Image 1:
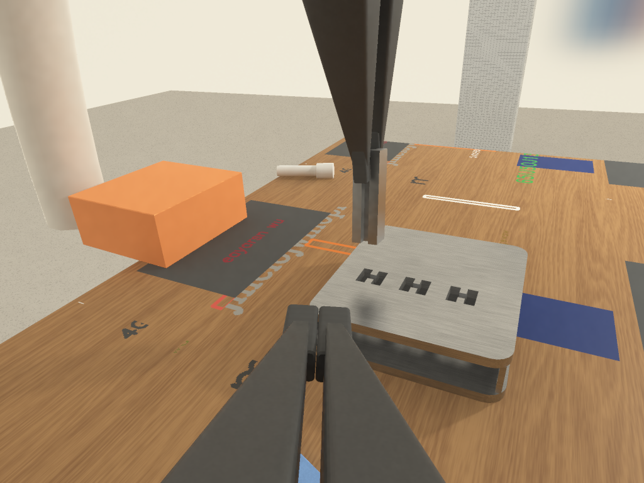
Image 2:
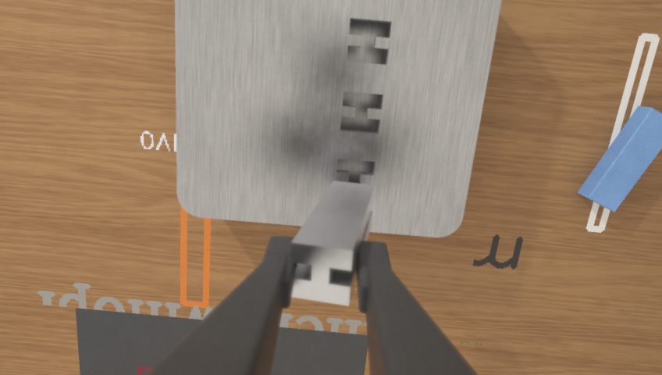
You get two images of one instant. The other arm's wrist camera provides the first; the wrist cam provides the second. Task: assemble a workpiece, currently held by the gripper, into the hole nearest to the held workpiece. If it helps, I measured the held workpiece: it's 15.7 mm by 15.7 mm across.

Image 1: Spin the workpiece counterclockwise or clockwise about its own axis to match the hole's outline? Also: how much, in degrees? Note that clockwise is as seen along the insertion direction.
2° clockwise
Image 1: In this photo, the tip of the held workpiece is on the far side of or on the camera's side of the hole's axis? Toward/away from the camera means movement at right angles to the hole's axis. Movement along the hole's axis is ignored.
Far side
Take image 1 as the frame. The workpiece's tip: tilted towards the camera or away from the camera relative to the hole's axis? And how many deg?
11° towards
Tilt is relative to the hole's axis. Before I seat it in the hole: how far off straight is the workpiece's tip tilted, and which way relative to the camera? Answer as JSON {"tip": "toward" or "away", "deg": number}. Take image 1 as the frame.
{"tip": "toward", "deg": 11}
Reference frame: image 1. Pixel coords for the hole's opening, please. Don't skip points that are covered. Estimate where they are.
(371, 276)
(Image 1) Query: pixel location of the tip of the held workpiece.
(368, 240)
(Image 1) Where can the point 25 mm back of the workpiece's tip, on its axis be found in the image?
(369, 200)
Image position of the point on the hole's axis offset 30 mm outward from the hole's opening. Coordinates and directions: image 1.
(372, 234)
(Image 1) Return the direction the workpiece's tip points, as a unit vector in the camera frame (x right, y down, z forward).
[0.01, 0.95, 0.30]
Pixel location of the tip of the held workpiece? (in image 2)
(352, 202)
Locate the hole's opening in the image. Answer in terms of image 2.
(354, 178)
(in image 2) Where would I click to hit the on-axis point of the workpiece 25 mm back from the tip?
(340, 228)
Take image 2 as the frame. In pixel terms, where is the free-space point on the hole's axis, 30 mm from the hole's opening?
(358, 198)
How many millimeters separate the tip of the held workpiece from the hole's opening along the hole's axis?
24.7 mm
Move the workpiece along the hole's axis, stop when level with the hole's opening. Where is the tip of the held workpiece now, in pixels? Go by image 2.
(350, 185)
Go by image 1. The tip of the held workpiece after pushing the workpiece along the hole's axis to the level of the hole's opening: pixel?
(367, 274)
